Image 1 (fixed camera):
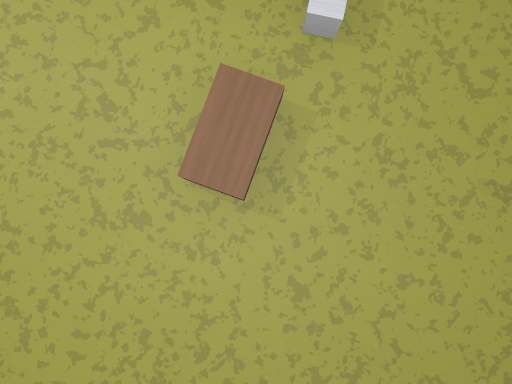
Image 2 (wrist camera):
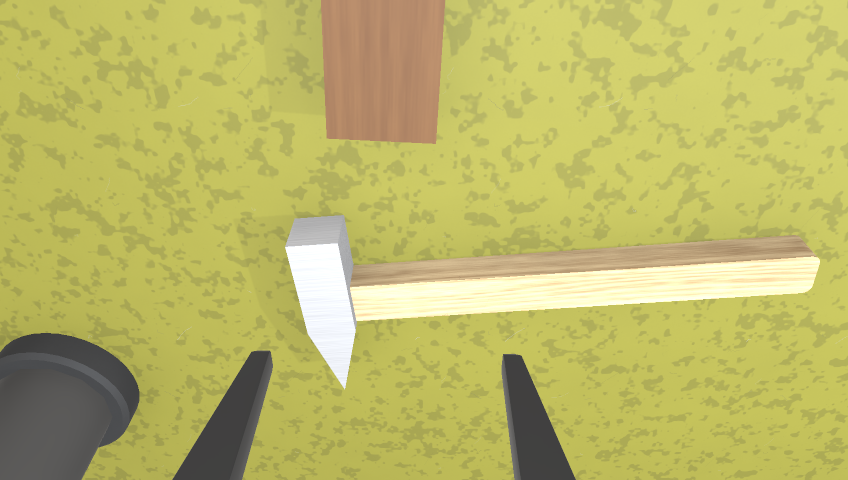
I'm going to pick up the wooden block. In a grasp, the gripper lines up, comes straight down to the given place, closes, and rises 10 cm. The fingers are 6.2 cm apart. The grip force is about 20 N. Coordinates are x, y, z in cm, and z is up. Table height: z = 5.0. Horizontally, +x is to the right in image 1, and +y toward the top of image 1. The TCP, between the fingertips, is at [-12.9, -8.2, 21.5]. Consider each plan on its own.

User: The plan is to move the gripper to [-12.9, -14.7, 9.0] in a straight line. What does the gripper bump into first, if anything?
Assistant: Nothing

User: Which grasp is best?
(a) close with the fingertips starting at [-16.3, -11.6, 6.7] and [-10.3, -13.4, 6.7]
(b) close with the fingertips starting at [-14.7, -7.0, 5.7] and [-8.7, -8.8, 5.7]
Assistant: (a)

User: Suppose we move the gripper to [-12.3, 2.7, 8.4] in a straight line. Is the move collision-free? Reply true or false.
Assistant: true

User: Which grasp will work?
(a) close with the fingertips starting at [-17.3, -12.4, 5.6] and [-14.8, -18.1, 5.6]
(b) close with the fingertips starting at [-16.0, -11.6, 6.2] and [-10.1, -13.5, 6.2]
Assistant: (b)

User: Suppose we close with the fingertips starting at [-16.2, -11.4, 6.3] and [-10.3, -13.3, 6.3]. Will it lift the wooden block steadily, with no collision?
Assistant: Yes

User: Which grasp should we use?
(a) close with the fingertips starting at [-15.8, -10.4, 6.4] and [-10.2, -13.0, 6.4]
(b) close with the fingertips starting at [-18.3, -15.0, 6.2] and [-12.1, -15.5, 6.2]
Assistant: (a)
